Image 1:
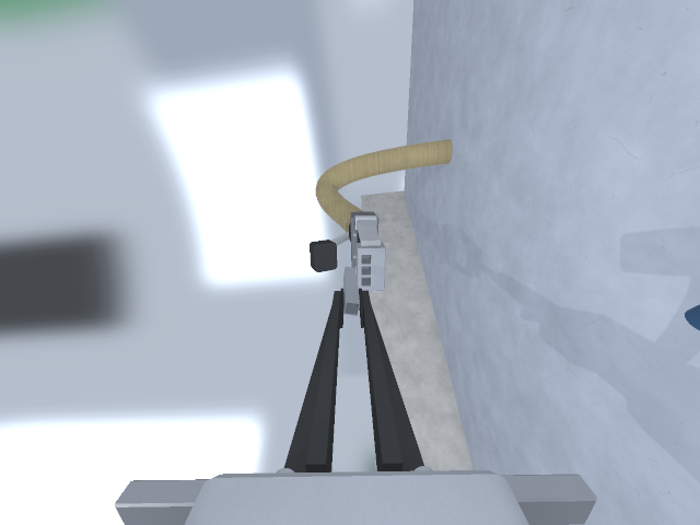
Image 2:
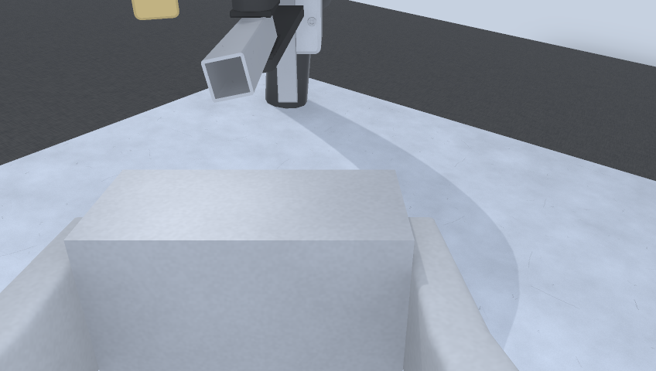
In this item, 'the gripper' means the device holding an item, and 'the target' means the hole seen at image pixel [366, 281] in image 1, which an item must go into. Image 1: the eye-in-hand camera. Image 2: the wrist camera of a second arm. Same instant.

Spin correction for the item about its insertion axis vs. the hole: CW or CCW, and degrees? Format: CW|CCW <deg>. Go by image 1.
CCW 11.2
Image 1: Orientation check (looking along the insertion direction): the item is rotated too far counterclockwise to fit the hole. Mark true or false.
False
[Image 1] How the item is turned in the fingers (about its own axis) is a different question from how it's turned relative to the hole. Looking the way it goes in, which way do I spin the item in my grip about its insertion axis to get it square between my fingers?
Counterclockwise
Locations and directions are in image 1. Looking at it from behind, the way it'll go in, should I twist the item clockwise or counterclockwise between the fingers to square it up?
counterclockwise
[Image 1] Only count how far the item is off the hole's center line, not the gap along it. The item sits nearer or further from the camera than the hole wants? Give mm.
Nearer, 24.6 mm.
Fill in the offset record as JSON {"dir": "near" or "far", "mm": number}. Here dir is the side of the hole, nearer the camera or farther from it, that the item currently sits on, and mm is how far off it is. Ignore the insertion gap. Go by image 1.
{"dir": "near", "mm": 24.6}
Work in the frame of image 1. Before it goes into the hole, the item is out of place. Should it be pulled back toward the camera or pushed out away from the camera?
Pushed out
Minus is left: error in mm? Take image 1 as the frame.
-15.6 mm
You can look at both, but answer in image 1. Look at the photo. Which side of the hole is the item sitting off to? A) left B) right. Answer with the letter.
A
